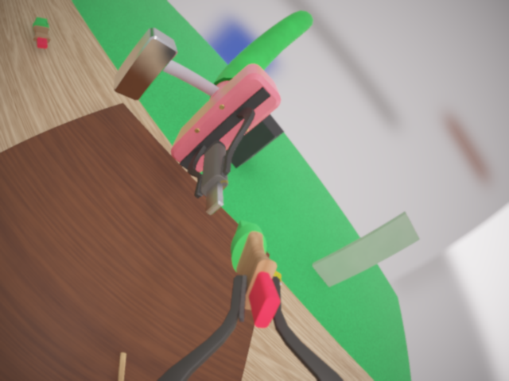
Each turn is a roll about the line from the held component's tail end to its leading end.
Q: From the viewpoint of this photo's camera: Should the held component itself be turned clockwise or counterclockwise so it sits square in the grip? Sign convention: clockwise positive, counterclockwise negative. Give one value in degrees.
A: -18
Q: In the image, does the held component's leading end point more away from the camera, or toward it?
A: away
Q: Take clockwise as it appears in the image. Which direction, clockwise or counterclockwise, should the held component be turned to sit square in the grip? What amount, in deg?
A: 18° counterclockwise
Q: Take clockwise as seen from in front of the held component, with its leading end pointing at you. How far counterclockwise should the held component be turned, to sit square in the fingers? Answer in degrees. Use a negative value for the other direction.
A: -18
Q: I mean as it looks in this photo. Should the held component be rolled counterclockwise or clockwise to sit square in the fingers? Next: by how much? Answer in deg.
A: 18° counterclockwise
